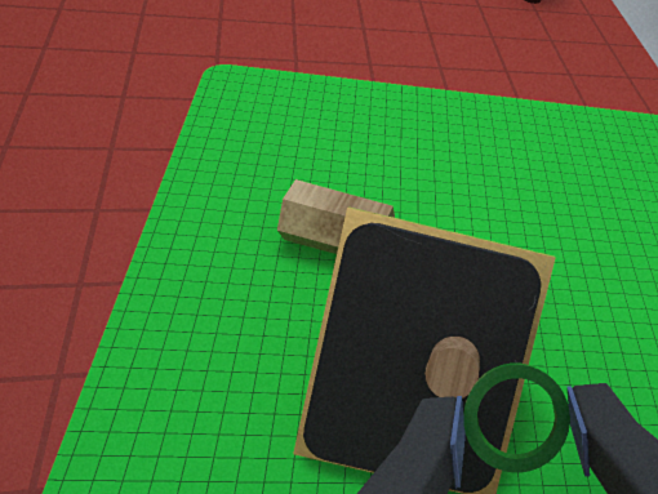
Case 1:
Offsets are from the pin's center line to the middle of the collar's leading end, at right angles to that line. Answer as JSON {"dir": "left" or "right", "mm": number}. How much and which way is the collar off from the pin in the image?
{"dir": "right", "mm": 17.2}
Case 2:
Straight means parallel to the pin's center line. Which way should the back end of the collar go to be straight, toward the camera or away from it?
Away from the camera, by 10°.
